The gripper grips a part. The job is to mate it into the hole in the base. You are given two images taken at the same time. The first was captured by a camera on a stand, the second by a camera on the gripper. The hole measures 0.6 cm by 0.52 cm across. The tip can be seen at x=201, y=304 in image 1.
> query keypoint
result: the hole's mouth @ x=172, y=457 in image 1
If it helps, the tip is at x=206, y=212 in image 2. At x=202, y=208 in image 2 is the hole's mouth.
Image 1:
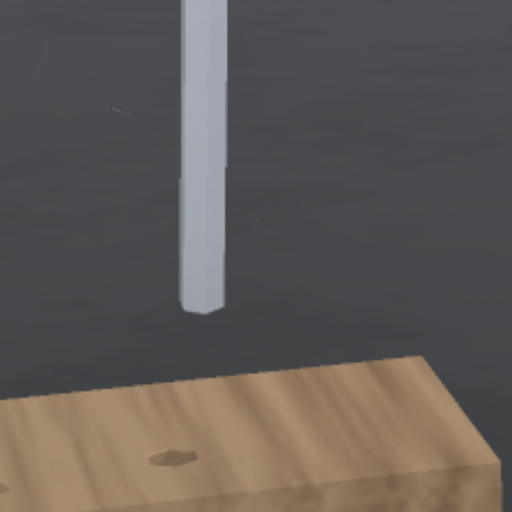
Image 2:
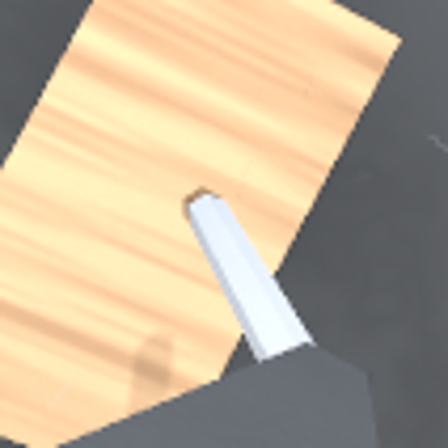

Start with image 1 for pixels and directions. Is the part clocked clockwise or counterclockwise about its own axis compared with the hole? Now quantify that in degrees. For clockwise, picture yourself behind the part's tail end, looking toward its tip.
0 deg

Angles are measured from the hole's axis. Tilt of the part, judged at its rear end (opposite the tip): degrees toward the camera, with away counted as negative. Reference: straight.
13°

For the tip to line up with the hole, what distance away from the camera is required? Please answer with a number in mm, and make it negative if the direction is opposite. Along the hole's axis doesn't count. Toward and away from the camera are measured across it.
-2

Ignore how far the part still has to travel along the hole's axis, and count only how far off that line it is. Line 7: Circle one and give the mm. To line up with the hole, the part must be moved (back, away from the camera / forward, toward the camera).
Forward, toward the camera, 2 mm
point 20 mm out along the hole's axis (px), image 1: x=164, y=289
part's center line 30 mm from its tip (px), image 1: x=203, y=68
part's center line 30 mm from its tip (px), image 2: x=265, y=316
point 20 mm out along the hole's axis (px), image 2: x=198, y=250
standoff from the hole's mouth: 17 mm
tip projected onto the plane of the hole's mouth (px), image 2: x=209, y=179
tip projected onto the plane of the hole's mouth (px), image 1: x=207, y=450
